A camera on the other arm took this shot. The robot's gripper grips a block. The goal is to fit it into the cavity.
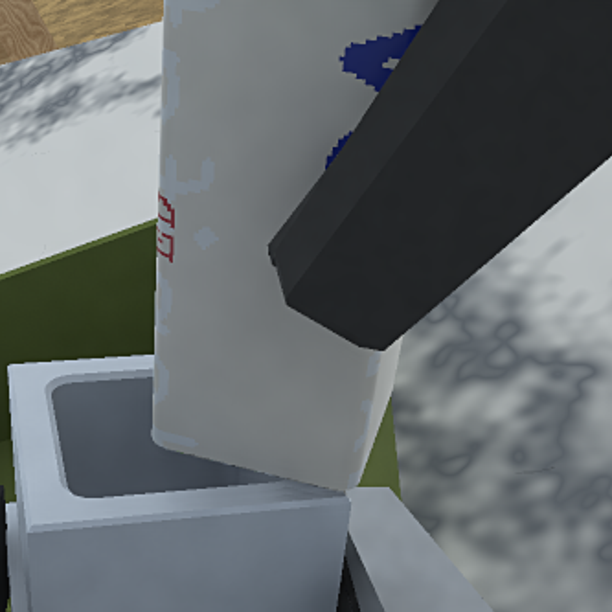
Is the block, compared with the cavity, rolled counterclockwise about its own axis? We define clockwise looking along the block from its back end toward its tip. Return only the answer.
no
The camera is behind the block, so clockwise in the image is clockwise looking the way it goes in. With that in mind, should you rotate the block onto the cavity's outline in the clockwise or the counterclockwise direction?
Rotate it in the counterclockwise direction.
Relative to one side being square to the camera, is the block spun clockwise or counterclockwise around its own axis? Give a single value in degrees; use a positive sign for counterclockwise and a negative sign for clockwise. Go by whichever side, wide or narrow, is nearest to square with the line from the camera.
-12
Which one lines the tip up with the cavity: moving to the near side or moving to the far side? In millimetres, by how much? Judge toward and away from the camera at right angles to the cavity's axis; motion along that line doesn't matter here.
1.2 mm to the near side
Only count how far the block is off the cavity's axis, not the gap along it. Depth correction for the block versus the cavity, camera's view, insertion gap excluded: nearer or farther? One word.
nearer
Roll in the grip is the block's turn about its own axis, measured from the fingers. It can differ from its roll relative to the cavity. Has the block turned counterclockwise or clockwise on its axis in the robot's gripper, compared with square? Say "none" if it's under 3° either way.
clockwise
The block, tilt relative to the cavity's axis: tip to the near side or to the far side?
far side
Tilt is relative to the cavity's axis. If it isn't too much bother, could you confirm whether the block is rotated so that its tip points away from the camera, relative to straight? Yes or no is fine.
Yes
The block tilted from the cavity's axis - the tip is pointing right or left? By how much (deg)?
1° left
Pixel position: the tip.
(276, 415)
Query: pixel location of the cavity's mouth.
(164, 424)
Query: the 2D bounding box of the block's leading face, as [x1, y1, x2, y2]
[155, 349, 387, 494]
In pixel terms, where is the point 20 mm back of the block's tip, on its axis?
(299, 204)
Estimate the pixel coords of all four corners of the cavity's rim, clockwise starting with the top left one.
(49, 379), (242, 365), (295, 476), (69, 496)
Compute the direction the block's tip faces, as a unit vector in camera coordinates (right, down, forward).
[-0.03, 0.80, 0.60]
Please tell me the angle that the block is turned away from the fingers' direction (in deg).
32
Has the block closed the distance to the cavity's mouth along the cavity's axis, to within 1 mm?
yes
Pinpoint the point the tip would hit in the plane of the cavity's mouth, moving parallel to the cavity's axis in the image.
(275, 423)
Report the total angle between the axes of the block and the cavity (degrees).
4
